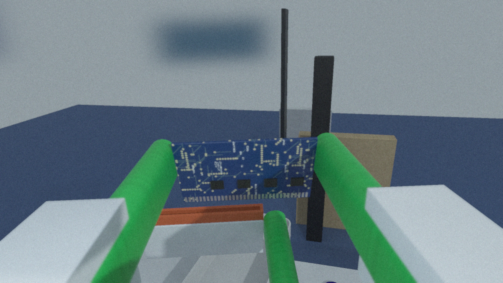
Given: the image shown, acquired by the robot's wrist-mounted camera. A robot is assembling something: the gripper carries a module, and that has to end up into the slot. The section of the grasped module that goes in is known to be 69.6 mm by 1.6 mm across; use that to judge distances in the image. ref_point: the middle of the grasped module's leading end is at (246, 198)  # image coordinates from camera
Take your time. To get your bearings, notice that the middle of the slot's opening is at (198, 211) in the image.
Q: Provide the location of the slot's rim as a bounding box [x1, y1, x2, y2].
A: [135, 205, 260, 216]
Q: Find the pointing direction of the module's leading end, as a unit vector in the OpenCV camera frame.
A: [0.02, 0.80, 0.60]
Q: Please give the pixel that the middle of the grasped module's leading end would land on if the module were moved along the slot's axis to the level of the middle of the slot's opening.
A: (247, 210)
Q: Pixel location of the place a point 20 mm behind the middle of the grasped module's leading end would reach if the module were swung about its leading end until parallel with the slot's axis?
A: (245, 171)
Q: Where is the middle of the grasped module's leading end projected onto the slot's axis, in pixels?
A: (196, 199)
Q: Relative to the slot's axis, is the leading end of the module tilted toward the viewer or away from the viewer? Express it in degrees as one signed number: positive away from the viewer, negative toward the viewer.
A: 0
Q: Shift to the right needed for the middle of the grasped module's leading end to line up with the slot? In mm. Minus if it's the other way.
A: -28
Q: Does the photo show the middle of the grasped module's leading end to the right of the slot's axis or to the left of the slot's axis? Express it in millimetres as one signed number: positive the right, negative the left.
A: 28
